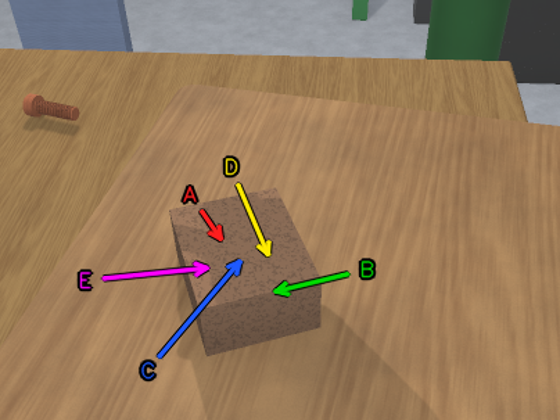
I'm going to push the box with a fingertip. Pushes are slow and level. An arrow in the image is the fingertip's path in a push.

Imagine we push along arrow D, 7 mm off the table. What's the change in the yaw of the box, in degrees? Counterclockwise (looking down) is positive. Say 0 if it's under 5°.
-23
